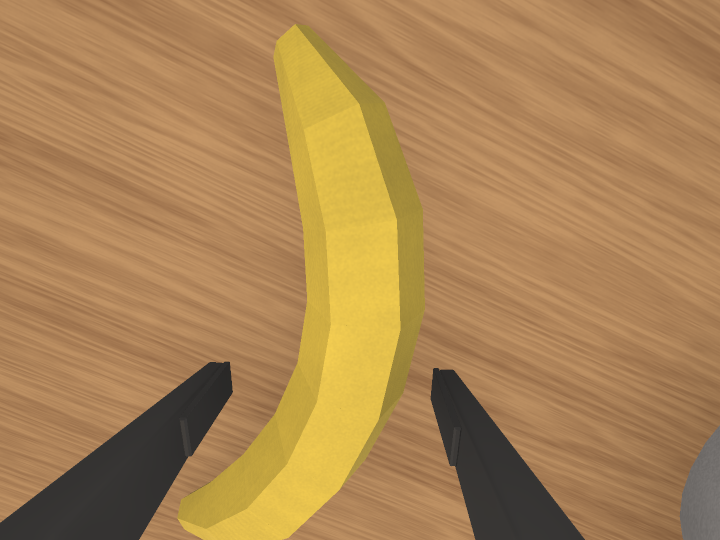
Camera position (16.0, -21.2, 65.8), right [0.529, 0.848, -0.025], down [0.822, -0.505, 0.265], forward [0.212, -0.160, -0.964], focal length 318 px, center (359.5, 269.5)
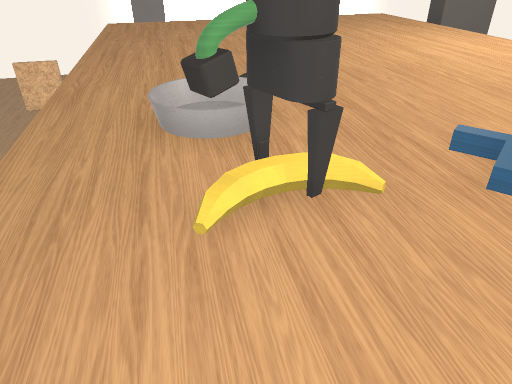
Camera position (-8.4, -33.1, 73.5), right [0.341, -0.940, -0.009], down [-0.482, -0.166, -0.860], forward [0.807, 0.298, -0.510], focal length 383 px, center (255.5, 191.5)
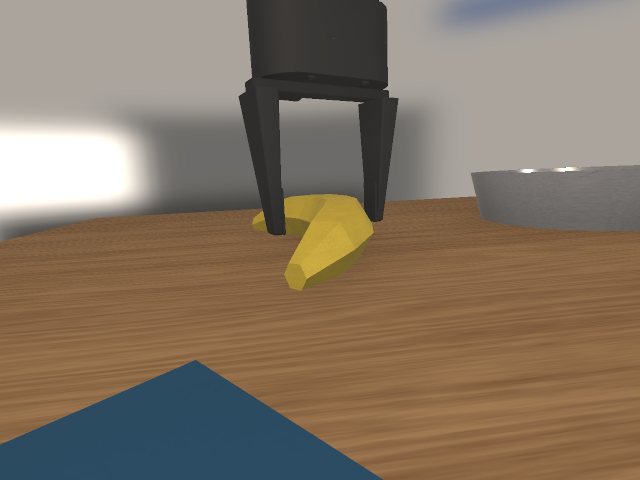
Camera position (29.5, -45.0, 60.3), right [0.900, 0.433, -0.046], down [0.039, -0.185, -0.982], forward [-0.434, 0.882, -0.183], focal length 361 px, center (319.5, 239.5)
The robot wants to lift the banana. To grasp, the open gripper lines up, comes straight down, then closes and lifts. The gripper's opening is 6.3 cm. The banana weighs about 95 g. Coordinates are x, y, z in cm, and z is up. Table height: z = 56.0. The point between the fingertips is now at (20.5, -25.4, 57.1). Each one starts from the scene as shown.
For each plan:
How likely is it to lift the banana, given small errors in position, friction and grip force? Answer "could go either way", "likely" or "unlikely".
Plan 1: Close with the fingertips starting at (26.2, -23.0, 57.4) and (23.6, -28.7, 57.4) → unlikely
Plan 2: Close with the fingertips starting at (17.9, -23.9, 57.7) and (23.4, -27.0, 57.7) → unlikely
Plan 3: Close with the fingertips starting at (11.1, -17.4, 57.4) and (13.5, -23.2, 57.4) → unlikely
